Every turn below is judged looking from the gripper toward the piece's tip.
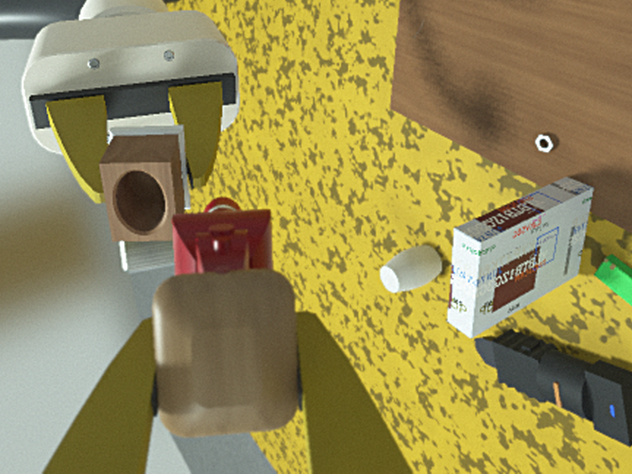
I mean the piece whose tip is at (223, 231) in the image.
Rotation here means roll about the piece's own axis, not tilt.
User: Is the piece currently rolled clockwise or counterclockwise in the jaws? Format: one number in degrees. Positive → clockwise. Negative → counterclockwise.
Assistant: 0
